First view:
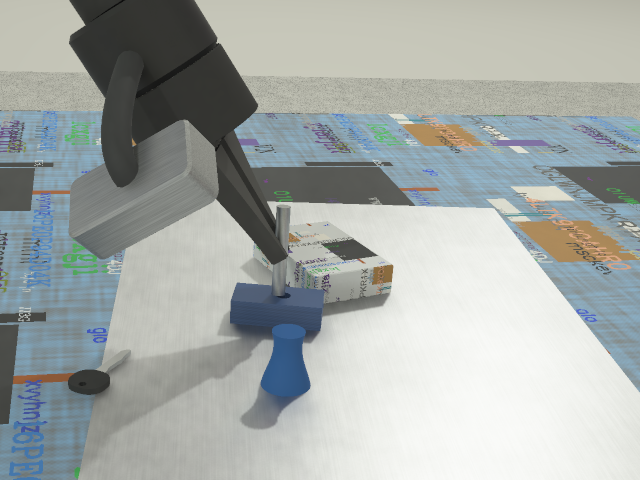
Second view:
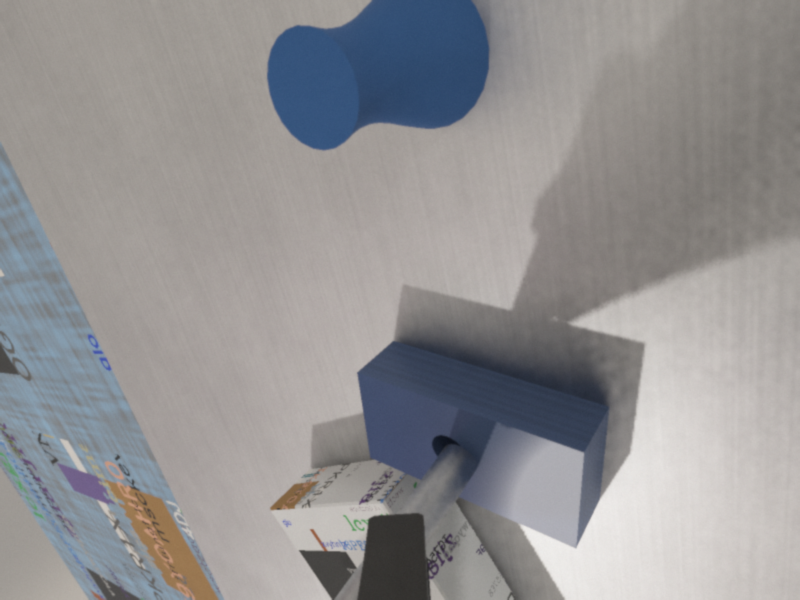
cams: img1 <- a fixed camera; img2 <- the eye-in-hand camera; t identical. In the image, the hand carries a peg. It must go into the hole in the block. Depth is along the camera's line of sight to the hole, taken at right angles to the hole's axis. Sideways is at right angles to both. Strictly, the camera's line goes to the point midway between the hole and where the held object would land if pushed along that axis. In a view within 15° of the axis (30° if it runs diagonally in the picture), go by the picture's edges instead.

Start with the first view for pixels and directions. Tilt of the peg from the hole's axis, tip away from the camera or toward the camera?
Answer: Toward

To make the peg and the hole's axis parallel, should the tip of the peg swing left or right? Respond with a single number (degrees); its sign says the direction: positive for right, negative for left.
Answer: 0

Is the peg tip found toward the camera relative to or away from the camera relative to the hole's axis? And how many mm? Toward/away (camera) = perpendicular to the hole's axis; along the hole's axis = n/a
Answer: Away, 0.4 mm
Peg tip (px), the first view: [278, 293]
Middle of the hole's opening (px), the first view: [283, 295]
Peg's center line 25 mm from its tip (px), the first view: [280, 252]
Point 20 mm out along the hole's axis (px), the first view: [285, 263]
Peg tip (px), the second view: [460, 458]
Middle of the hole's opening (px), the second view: [448, 451]
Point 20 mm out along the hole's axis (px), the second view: [396, 515]
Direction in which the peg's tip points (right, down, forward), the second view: [0.55, -0.54, 0.64]
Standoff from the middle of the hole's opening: 0.6 mm
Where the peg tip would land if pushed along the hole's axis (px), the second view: [461, 456]
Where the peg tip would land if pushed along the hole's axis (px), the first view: [278, 294]

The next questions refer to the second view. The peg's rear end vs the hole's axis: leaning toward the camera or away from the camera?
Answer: Away

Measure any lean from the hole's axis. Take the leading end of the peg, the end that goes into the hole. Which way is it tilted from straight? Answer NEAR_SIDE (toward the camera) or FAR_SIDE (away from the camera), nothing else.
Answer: NEAR_SIDE
